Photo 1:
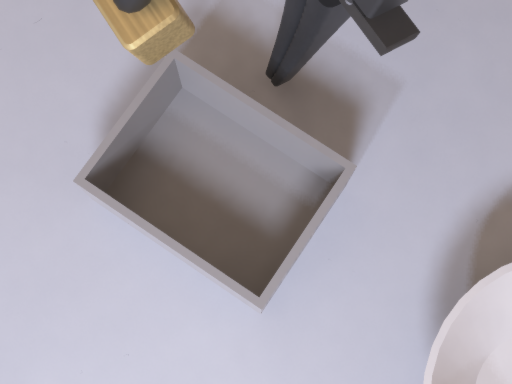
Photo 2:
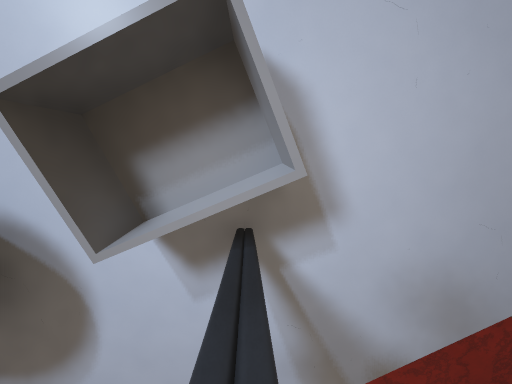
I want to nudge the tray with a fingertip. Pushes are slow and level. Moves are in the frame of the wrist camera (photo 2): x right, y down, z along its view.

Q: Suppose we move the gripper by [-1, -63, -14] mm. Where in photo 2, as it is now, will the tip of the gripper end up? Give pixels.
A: [241, 133]

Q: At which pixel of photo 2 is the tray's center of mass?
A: [175, 138]

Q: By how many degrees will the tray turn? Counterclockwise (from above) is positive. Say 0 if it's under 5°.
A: 28
